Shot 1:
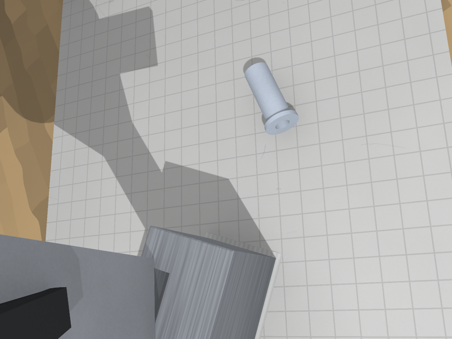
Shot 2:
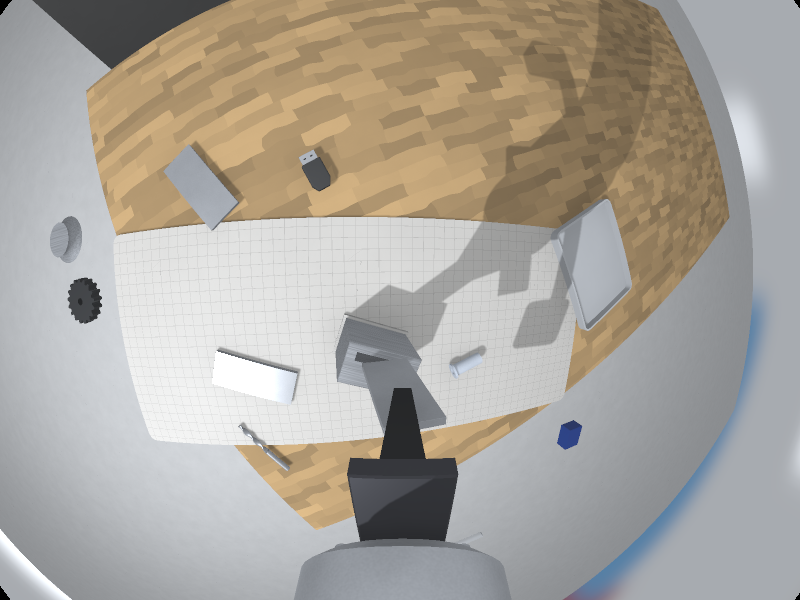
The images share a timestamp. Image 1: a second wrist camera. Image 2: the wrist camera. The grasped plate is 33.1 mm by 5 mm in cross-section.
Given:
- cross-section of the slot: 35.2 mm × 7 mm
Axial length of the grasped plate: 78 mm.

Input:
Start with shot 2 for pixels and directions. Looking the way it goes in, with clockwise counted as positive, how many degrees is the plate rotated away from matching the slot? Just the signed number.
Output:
-21

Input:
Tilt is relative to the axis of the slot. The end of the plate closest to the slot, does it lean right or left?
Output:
It leans left.

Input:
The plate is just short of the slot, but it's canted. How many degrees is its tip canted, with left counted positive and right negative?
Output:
+2°

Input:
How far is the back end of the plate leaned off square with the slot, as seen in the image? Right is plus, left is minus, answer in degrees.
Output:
2°

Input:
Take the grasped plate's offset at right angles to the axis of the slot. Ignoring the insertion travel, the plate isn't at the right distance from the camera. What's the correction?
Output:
Bring it closer to the camera.

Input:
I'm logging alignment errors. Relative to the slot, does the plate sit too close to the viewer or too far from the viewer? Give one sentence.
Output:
It sits too far from the viewer.

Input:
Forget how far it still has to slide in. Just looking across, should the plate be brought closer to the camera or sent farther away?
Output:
closer

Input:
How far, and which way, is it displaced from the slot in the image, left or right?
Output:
3.6 mm right

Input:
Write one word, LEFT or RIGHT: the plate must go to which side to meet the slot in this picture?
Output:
LEFT
